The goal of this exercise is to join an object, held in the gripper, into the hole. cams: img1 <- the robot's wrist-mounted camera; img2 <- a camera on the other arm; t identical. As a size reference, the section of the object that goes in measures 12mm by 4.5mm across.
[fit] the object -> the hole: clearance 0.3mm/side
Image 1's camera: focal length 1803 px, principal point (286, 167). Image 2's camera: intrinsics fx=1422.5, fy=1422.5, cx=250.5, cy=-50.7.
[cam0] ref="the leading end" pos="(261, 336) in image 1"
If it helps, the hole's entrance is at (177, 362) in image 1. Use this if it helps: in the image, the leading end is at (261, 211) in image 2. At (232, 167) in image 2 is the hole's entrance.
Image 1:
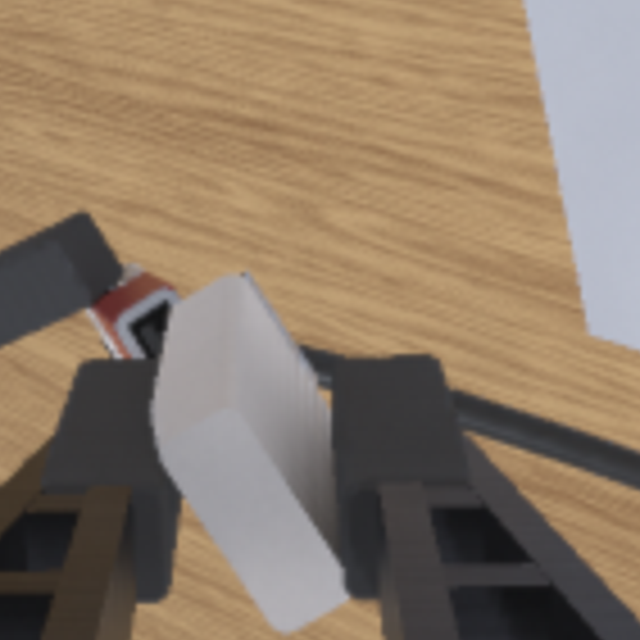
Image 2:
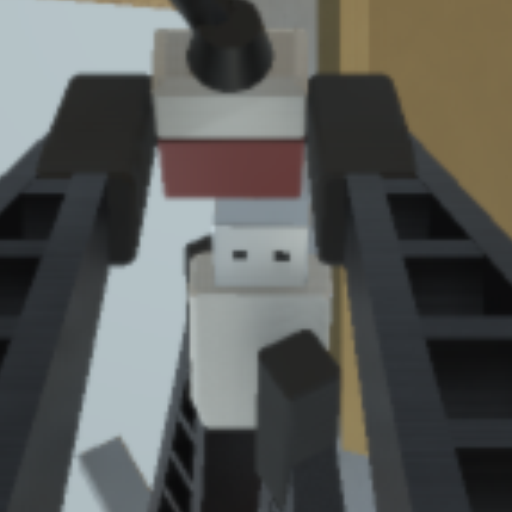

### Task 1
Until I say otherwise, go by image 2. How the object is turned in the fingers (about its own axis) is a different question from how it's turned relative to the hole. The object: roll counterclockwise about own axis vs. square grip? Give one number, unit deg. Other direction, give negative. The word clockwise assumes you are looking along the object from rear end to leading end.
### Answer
30.9
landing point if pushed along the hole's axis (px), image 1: (205, 305)

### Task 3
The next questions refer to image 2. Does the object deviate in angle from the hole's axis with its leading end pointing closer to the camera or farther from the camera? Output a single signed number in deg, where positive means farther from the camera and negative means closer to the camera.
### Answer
17.2

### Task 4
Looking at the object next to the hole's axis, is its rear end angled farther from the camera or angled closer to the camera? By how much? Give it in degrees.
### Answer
closer, 17.2°

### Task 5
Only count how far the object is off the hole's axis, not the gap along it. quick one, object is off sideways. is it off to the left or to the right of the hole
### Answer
to the right

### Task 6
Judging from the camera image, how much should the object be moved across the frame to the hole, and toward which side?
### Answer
3.4 mm toward the left
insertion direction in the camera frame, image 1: [-0.26, -0.05, 0.97]

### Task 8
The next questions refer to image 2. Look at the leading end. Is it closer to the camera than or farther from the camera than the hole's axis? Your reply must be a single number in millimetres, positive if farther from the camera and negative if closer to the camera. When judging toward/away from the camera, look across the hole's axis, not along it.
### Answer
5.5

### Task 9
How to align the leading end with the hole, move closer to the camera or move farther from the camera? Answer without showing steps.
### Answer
closer
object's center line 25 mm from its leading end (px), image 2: (259, 336)
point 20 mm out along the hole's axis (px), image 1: (221, 394)
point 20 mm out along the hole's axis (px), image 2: (234, 241)
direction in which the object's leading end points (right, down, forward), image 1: [-0.01, -0.21, 0.98]
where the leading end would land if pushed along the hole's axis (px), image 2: (263, 122)
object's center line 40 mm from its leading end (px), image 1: (257, 511)
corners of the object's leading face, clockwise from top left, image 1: (205, 294), (247, 268), (318, 377), (275, 402)

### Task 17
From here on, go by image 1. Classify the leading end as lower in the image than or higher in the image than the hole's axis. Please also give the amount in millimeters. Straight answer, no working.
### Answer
higher, 5.8 mm

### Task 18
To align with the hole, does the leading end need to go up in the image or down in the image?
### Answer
down

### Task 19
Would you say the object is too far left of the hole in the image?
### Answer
No

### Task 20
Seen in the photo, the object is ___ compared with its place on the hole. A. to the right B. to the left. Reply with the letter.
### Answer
A
